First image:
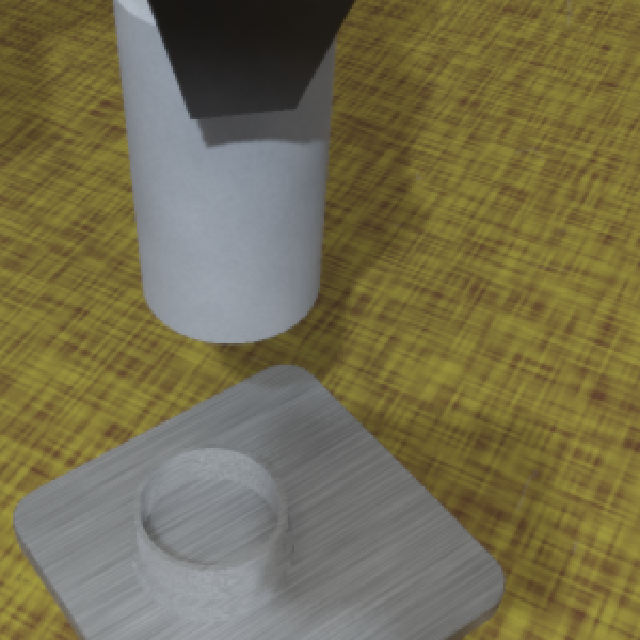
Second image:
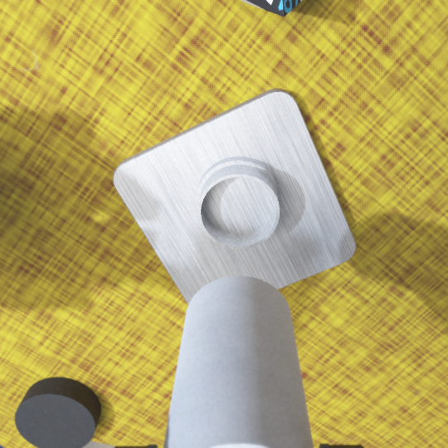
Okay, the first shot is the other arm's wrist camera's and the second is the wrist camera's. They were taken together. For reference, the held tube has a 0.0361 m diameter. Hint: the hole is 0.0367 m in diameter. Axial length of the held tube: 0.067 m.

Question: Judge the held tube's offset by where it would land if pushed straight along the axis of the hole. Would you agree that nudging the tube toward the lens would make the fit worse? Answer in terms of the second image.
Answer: No
